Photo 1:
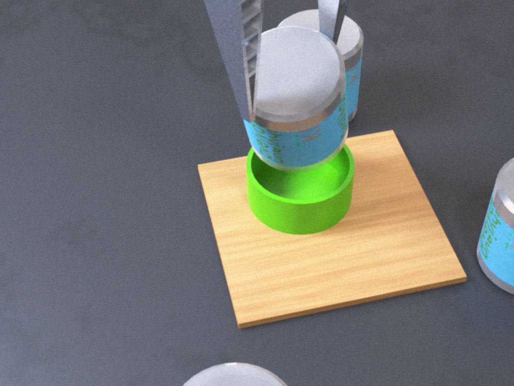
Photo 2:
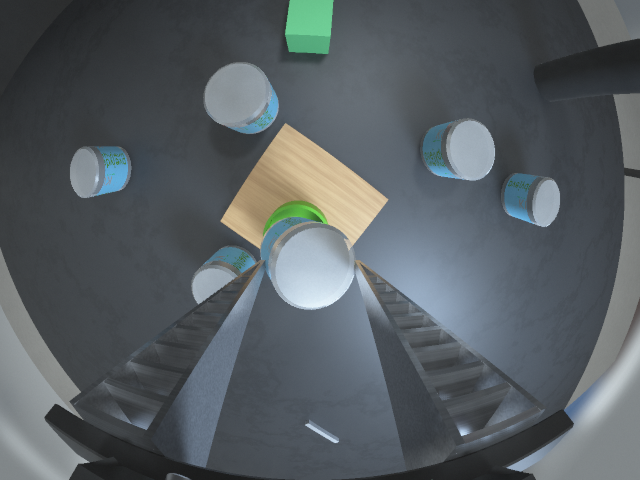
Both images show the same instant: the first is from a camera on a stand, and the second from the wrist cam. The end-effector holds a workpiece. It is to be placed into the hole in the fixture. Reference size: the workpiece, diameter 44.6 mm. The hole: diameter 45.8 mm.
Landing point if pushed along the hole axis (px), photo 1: (297,159)
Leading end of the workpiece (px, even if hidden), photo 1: (298,129)
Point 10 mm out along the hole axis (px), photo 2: (295,242)
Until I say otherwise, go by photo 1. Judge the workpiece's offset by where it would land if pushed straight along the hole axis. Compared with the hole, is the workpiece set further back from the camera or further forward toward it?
Further back
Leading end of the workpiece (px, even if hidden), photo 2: (293,249)
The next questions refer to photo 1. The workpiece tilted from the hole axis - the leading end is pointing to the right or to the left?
Right
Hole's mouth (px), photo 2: (296,238)
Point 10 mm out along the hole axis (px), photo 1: (300,147)
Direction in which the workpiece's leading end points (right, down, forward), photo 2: [-0.31, -0.14, 0.94]
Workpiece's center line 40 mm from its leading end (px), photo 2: (311,264)
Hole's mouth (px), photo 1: (300,163)
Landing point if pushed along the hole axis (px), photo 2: (295,241)
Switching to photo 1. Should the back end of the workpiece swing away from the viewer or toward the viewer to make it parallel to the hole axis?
Away
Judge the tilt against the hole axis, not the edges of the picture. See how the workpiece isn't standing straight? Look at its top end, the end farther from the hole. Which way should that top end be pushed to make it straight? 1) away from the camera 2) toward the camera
1
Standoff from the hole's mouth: 19.2 mm
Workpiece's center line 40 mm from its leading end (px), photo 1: (290,82)
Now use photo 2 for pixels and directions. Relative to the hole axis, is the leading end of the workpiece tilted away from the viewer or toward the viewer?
Away
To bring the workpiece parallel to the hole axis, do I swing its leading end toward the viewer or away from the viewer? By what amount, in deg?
Toward, 11.3°
